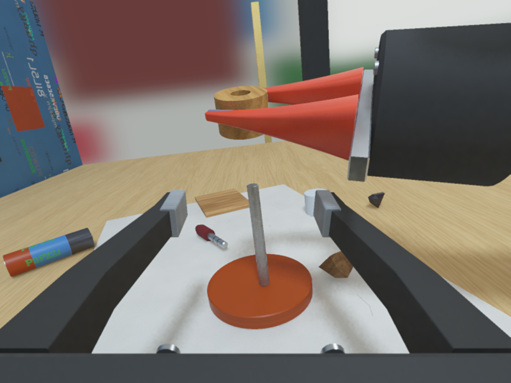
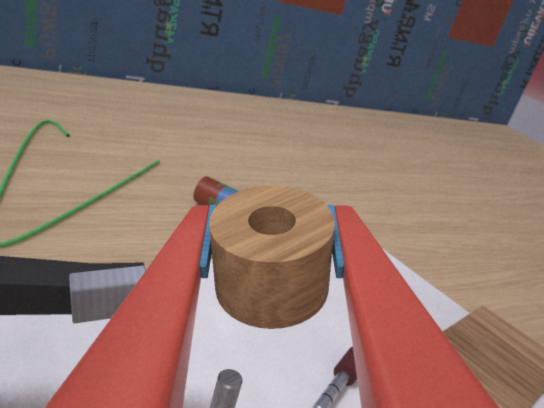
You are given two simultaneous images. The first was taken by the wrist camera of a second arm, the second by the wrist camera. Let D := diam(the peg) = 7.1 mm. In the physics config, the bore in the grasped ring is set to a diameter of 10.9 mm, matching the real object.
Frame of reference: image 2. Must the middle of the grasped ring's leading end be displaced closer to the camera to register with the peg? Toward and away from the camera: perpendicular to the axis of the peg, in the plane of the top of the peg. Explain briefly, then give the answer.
Image 2: leading end at [272, 285], peg at [230, 377]
Image 1: leading end at [244, 129], peg at [252, 184]
Let g be the gap along the axis, d the offset away from image 2's camera, and s the offset to the right in image 2
s ≈ 3.7 mm
In image 2 it looks 23.9 mm out along the axis: 0.68 g + 0.73 d - 0.01 s = 23.9
In image 1 it looks 31.8 mm out along the axis: 0.96 g + 0.15 d + 0.23 s = 31.8
Solving: g = 31.7 mm, d = 3.2 mm
Answer: yes
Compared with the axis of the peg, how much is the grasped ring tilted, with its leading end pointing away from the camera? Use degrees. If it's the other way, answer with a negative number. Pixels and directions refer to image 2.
9
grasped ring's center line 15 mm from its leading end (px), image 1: [241, 103]
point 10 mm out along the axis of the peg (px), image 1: [250, 168]
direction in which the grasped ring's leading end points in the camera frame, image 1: [0.09, 0.83, 0.55]
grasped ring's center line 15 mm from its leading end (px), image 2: [272, 239]
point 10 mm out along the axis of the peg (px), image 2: [238, 351]
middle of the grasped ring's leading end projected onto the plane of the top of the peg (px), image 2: [245, 372]
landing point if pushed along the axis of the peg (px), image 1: [250, 182]
